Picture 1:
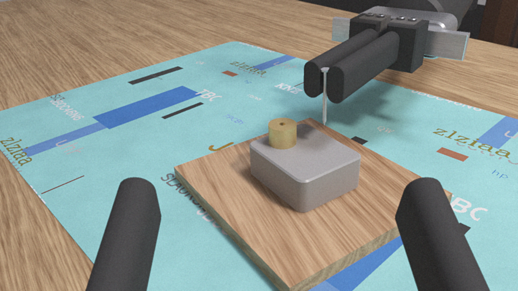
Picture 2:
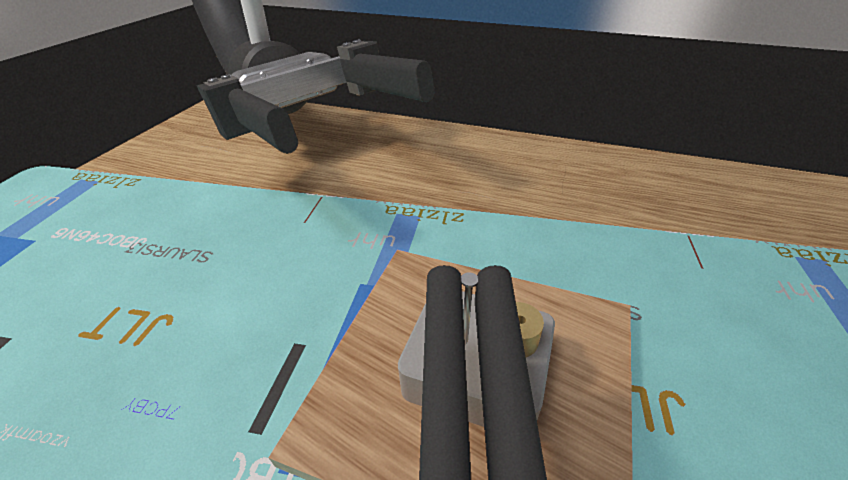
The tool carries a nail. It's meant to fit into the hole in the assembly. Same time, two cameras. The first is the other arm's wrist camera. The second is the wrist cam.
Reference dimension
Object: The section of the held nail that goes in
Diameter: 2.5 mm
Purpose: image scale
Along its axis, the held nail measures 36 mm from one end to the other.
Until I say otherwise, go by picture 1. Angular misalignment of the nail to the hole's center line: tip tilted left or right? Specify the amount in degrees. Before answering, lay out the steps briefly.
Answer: Tip at (324, 125)
30 mm back along its center line: (325, 78)
If it were straight, that would be at (326, 78)
The difference has a component of 0.6 px left
At about 1.77 px/mm, that's 0.6 / 1.77 = 0.3 mm
Its top leans asin(0.3 / 30) = 1° that way, so its tip points right
Answer: Right, 1°

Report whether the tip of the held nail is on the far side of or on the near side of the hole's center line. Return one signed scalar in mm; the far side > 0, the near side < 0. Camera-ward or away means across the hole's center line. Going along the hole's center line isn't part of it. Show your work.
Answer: Picture 1: tip at (324, 125), hole at (282, 123)
Picture 2: tip at (464, 346), hole at (520, 319)
Let g be the gap along the axis, d the offset away from picture 1's camera, and s the offset to the right in picture 1
s ≈ 25.6 mm
In picture 1 it looks -1.2 mm out along the axis: 0.89 g + 0.46 d - 0.02 s = -1.2
In picture 2 it looks -14.2 mm out along the axis: 0.62 g - 0.51 d - 0.59 s = -14.2
Solving: g = 0.1 mm, d = -1.7 mm
Answer: -1.7

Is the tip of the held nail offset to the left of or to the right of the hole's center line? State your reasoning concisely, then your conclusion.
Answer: Tip at (324, 125), hole at (282, 123)
Gap along the axis ≈ 0.2 mm
Pushed straight in, it lands at (324, 125)
Its miss has a component of 41.9 px right
Scale that way ≈ 1.64 px/mm
Offset = 41.9 / 1.64 = 25.5 mm
Answer: Right
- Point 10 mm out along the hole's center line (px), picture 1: (282, 109)
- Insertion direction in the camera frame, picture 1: [0.05, 0.86, 0.50]
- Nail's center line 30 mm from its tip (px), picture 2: (468, 291)
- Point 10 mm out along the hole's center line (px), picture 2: (524, 303)
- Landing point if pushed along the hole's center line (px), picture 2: (464, 346)
